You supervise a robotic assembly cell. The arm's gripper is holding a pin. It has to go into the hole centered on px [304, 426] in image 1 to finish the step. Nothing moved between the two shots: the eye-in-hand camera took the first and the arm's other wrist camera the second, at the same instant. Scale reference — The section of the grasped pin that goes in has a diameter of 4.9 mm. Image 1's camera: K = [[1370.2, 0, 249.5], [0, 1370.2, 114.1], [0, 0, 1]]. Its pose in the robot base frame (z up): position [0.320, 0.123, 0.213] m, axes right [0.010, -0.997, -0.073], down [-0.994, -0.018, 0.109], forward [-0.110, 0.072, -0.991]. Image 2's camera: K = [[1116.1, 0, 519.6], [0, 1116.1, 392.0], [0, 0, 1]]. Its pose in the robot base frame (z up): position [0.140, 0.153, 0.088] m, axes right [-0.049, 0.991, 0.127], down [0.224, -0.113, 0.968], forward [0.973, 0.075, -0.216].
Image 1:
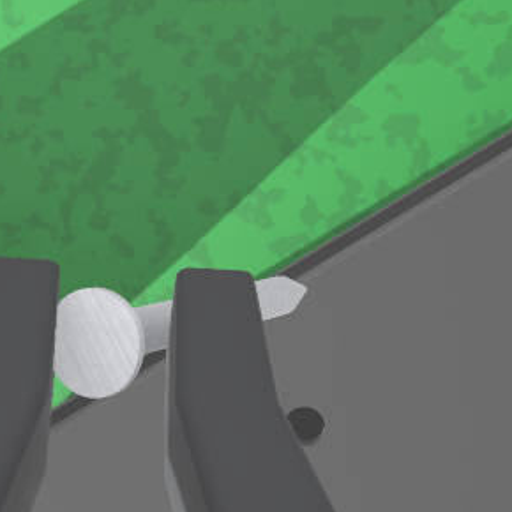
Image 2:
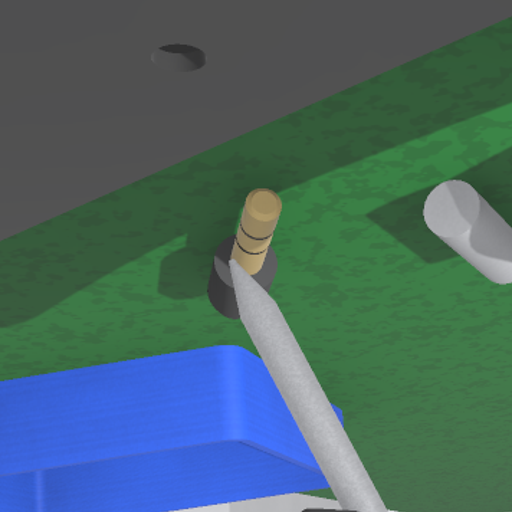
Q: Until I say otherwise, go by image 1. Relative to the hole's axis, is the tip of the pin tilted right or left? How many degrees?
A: 22° right
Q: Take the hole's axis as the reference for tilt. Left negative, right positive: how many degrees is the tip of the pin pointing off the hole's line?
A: 22°
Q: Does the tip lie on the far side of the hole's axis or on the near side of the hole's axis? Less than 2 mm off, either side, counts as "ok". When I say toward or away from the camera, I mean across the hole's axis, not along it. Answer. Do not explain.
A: Near side
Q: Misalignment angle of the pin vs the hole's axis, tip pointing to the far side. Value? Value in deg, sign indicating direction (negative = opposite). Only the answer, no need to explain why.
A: 4
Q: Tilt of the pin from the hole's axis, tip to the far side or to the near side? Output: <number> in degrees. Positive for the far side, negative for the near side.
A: 4
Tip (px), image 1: (304, 289)
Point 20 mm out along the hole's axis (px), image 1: (299, 477)
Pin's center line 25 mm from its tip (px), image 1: (217, 311)
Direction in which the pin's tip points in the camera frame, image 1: [0.44, 0.01, 0.90]
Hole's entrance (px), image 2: (179, 58)
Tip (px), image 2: (231, 260)
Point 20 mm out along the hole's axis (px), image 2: (190, 227)
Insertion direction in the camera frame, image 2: [-0.13, -0.97, 0.22]
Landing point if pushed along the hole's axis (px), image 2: (223, 152)
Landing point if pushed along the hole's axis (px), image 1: (308, 264)
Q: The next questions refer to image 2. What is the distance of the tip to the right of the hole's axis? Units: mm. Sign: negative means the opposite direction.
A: 4.3
